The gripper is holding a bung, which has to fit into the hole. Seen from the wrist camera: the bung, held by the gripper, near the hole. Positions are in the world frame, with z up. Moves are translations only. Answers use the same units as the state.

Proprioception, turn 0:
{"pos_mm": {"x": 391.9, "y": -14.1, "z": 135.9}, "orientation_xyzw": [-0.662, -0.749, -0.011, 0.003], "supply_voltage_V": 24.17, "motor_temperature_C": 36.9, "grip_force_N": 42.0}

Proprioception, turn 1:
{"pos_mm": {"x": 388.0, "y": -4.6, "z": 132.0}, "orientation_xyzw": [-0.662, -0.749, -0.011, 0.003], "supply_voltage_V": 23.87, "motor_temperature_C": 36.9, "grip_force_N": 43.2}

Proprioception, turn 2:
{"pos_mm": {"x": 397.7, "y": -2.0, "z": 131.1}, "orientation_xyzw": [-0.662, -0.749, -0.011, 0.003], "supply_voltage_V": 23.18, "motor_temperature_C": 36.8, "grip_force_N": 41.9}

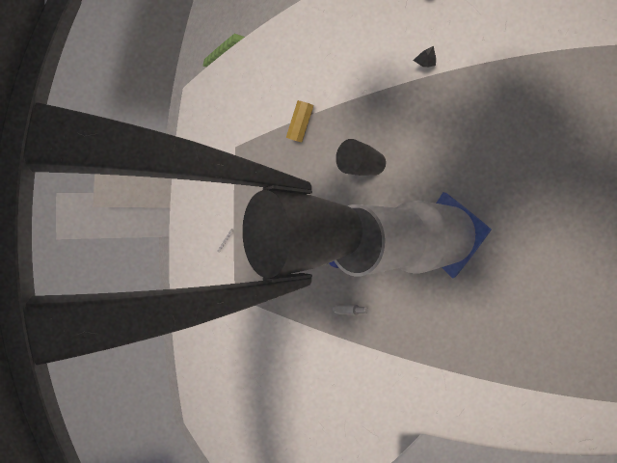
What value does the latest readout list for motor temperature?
36.8 C

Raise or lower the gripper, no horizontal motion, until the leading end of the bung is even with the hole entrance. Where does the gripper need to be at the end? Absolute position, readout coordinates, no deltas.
{"x": 397.7, "y": -2.0, "z": 125.4}

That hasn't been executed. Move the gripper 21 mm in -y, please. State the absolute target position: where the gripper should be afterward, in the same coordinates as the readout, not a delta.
{"x": 397.7, "y": -23.0, "z": 131.1}
